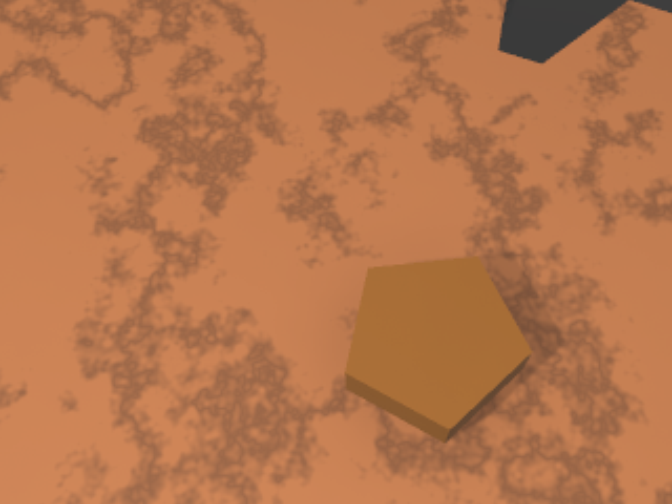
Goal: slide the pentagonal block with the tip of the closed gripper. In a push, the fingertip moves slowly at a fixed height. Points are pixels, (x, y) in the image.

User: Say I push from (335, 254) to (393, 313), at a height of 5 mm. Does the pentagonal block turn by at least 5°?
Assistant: No.
